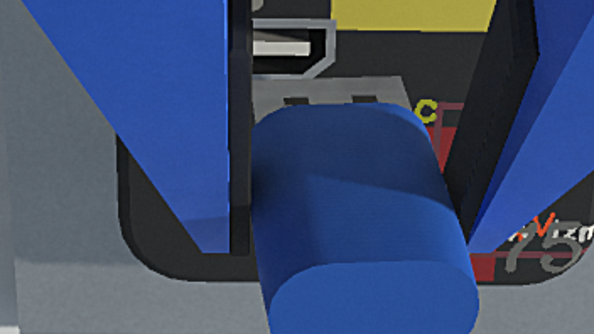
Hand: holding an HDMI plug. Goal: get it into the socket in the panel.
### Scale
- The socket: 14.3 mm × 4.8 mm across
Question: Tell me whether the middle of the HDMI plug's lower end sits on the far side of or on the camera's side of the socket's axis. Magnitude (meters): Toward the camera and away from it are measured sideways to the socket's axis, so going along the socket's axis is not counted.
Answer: 0.0027 m to the far side
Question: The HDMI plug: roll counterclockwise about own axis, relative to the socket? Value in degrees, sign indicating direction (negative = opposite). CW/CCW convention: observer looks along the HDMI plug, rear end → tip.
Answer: +1
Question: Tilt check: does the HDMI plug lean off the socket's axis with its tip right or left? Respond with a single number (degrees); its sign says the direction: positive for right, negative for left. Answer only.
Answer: -3
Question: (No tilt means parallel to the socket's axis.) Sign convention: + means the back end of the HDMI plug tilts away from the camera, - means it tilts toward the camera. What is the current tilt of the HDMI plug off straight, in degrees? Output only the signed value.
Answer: +9
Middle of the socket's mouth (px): [252, 50]
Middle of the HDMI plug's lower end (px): [324, 97]
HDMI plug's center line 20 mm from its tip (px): [352, 222]
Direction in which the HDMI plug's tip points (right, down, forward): [-0.06, -0.56, 0.82]
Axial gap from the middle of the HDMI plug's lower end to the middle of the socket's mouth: 0.0071 m
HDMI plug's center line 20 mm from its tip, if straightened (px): [337, 188]
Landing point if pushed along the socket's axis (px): [320, 71]
